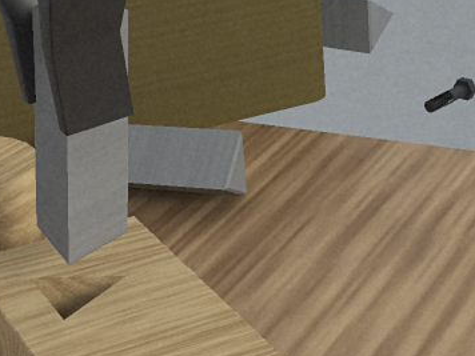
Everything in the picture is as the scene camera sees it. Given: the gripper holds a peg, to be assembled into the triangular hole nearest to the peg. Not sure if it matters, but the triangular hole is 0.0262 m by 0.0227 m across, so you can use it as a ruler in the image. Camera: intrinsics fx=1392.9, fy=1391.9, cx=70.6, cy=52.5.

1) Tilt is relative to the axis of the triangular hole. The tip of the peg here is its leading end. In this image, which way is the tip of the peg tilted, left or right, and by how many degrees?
Left, 6 degrees

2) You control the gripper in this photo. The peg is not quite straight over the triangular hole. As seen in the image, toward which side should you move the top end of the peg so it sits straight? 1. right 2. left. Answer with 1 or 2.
2

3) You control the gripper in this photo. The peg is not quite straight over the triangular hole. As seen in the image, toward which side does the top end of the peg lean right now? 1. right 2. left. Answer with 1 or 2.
1

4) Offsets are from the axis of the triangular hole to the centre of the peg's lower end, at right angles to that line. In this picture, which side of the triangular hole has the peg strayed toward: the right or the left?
It has strayed toward the right.

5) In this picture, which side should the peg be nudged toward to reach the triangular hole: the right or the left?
It should be nudged toward the left.

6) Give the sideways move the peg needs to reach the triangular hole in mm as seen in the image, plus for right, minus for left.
-2.6 mm
